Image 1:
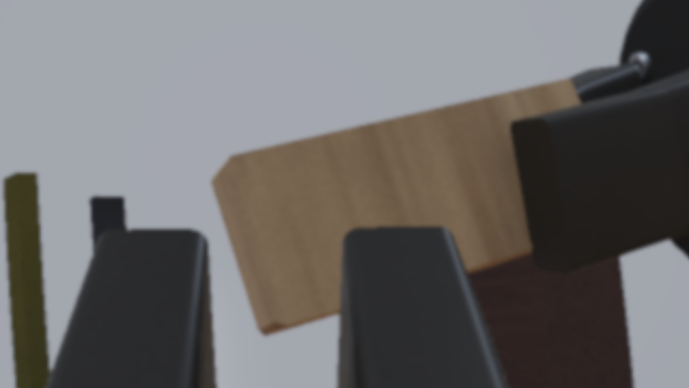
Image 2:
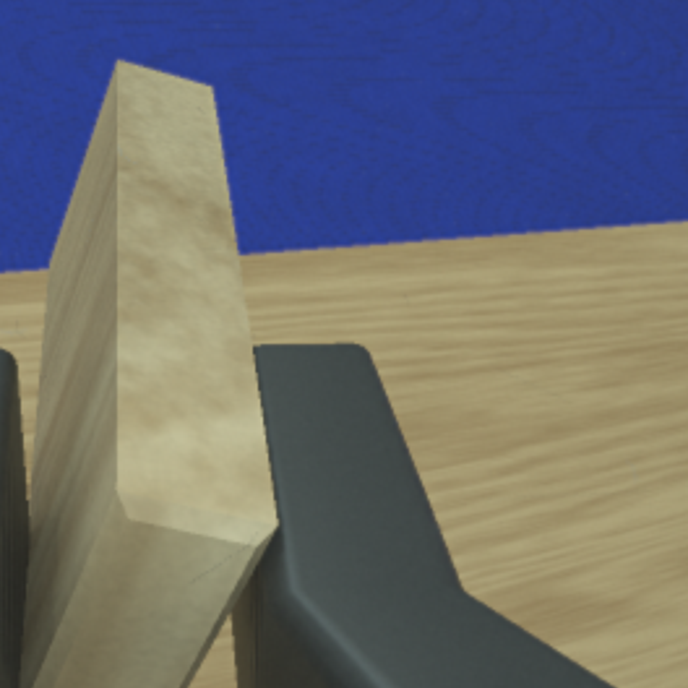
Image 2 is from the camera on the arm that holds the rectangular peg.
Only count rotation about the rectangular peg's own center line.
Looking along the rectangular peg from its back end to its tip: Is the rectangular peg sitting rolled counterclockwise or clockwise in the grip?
clockwise
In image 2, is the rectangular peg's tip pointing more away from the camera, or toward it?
away
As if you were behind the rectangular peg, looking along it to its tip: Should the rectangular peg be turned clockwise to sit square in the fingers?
no
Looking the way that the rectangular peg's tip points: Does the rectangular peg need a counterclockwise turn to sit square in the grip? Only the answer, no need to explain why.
yes
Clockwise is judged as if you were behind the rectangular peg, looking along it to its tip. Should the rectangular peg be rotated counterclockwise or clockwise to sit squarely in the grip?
counterclockwise
